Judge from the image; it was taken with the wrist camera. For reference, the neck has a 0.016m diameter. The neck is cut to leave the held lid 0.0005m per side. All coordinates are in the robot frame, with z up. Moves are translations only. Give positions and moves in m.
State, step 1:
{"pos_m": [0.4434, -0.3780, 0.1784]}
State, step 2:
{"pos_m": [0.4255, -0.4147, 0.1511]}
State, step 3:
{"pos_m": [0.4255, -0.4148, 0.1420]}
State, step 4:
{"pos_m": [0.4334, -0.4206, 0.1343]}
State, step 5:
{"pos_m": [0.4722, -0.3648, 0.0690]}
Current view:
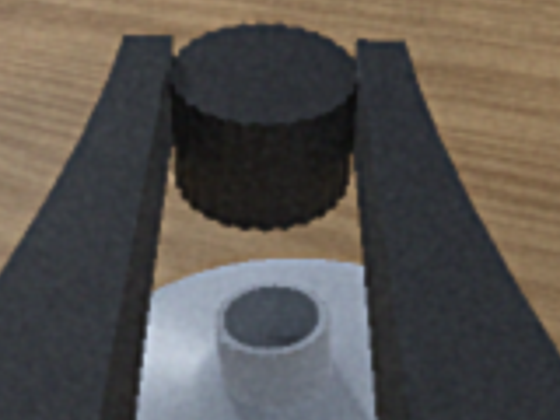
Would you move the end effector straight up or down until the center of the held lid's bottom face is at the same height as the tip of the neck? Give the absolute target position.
[0.4722, -0.3648, 0.0473]
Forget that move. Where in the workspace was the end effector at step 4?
[0.4334, -0.4206, 0.1343]
